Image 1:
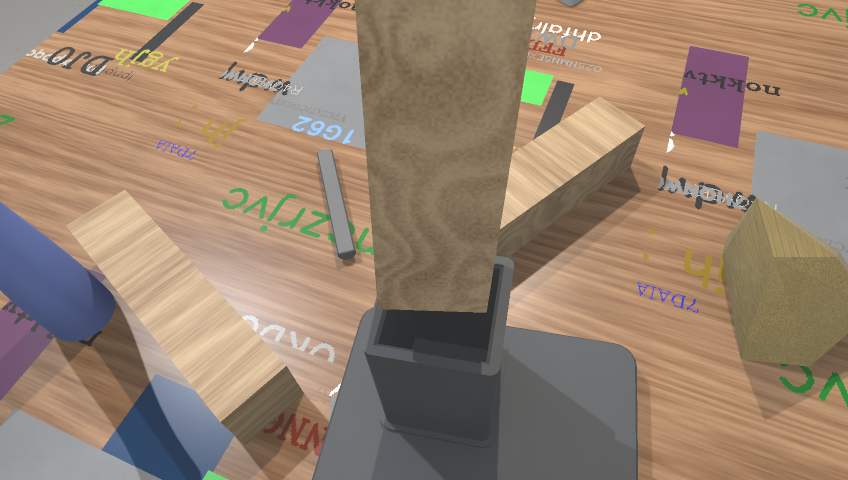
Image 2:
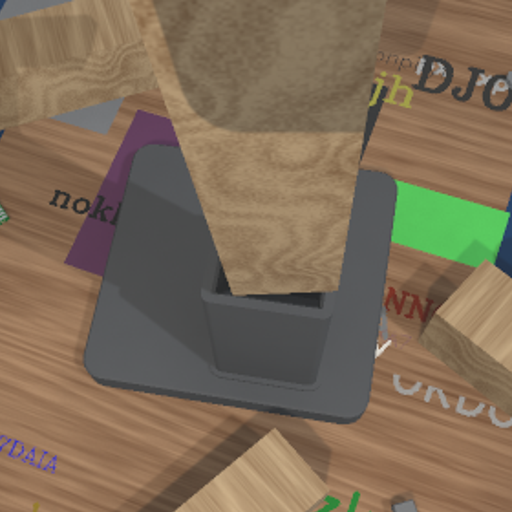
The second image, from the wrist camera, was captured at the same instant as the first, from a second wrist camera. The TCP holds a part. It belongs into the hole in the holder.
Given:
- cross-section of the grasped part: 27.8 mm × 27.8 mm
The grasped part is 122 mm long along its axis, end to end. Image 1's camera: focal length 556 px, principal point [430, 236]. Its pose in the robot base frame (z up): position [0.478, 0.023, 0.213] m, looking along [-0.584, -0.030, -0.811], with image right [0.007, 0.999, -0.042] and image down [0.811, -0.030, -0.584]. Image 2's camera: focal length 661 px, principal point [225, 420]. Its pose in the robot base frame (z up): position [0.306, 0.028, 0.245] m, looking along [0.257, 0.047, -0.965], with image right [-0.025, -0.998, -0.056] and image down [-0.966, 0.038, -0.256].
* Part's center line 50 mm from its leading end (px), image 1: [439, 112]
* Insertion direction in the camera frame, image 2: [0.06, 0.26, 0.97]
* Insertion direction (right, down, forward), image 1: [0.04, 0.58, 0.81]
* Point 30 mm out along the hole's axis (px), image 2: [277, 188]
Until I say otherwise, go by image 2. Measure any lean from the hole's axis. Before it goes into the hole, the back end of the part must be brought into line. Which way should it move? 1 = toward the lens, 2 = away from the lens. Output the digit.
2
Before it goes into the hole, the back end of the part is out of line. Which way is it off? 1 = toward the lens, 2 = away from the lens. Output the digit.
1
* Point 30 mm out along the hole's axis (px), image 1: [438, 242]
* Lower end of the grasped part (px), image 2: [283, 242]
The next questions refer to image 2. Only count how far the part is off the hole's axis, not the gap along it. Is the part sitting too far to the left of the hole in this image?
No
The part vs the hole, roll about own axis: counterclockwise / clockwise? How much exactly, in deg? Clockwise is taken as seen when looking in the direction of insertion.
Counterclockwise, 10°
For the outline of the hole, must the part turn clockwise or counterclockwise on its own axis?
Clockwise
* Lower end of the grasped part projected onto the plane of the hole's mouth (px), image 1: [434, 290]
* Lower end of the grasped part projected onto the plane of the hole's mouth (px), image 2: [282, 263]
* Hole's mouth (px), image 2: [275, 250]
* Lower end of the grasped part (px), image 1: [433, 269]
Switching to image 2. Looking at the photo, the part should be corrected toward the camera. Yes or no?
No
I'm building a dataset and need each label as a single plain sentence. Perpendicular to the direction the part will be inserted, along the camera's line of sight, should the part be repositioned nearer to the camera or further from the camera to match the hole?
It should be repositioned further from the camera.
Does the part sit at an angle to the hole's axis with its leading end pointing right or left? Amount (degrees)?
Right, 3°
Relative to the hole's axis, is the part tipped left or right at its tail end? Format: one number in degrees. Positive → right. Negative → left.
-3
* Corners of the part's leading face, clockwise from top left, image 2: [232, 196], [335, 190], [337, 290], [232, 295]
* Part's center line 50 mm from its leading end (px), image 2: [276, 145]
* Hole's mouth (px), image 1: [441, 303]
